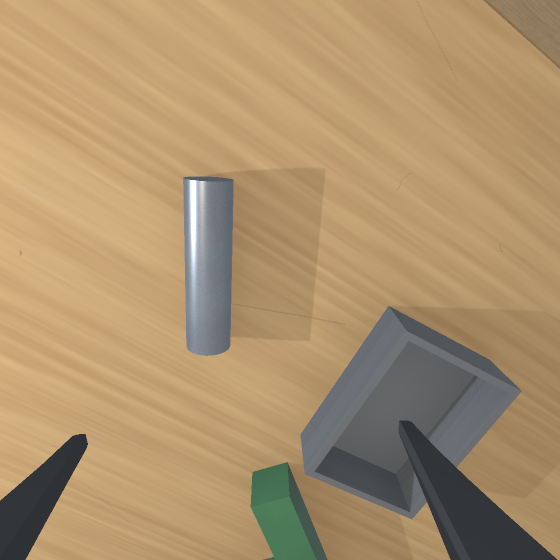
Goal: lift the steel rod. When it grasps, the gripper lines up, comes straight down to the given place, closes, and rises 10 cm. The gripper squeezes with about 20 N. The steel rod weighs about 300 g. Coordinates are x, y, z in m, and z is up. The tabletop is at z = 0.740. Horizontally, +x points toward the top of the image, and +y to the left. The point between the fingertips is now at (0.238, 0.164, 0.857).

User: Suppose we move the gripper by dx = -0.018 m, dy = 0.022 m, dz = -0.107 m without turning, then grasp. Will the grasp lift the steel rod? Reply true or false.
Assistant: true

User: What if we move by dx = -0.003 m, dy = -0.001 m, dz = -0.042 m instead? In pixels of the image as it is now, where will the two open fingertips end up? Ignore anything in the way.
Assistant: (139, 367) and (366, 358)

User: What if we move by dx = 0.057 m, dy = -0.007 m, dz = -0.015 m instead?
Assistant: (102, 221) and (426, 210)

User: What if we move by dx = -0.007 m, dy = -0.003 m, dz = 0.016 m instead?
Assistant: (77, 509) and (429, 494)

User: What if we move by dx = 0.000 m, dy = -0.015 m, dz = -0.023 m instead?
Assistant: (163, 388) and (422, 378)

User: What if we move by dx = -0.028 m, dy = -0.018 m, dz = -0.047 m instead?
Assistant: (192, 414) and (401, 405)

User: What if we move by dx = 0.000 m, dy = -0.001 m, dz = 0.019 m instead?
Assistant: (54, 499) and (428, 482)
